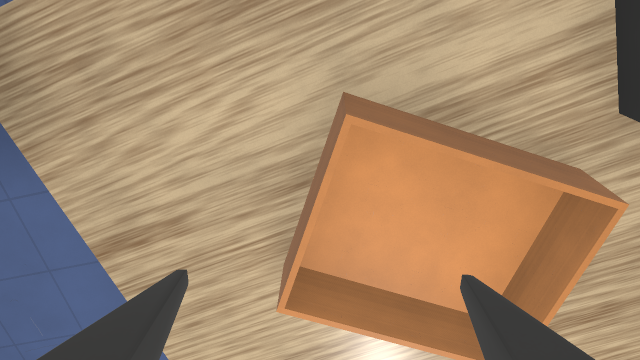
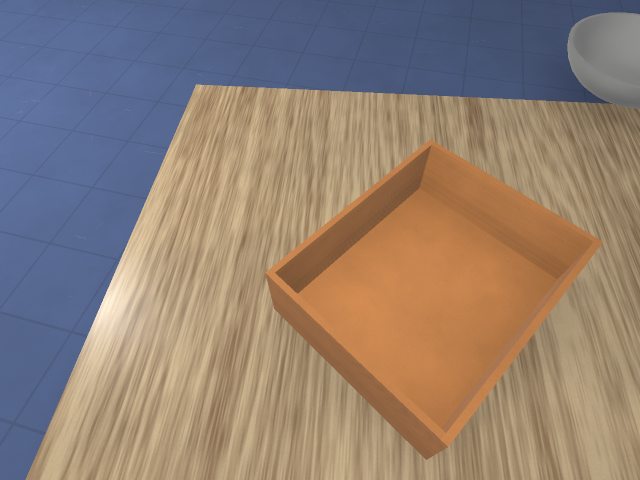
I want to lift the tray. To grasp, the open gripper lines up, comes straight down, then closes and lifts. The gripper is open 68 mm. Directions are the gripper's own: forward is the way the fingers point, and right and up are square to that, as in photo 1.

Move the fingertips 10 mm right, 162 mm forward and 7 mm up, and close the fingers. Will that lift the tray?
No
